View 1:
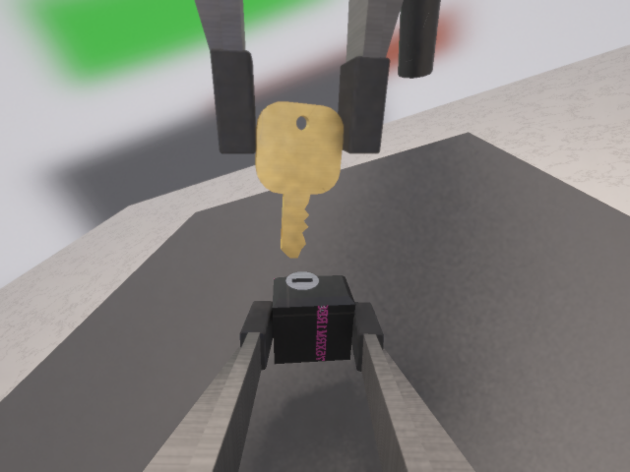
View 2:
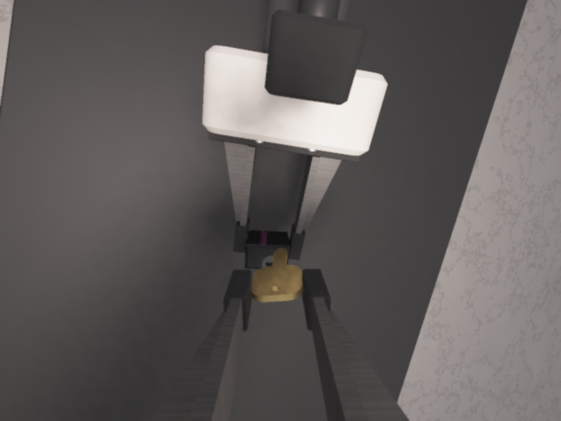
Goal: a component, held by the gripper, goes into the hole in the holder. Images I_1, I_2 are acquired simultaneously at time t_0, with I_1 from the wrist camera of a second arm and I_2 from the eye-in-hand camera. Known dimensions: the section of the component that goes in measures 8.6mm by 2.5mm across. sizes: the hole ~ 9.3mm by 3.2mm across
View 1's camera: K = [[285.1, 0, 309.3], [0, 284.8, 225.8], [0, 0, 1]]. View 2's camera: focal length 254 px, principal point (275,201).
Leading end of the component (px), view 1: (293,256)
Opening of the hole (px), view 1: (302,280)
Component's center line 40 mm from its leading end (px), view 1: (300,132)
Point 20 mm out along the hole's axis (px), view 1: (303,239)
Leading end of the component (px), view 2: (280,249)
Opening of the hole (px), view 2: (271,264)
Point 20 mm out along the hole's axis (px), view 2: (271,278)
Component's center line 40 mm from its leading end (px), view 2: (276,288)
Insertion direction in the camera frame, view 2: [0.00, -0.23, 0.97]
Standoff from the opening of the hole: 24.7 mm
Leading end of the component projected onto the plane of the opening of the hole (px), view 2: (279,236)
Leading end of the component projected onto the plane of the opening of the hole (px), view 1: (293,315)
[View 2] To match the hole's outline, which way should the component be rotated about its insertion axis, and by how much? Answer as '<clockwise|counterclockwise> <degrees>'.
clockwise 10
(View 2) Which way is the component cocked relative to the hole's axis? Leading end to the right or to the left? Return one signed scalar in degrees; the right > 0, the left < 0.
4
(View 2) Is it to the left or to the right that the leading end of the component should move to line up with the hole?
Left
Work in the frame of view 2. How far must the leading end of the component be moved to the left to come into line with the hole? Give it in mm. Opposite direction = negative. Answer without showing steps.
6.1
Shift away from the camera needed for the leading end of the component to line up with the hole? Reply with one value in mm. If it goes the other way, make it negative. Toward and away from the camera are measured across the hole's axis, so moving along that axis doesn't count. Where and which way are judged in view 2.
23.1
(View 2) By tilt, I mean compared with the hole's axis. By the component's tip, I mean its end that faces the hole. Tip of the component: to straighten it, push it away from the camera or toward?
Away
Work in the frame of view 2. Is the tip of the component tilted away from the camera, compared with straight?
No
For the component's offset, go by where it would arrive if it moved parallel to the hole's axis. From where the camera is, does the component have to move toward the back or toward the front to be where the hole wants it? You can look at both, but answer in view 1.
back
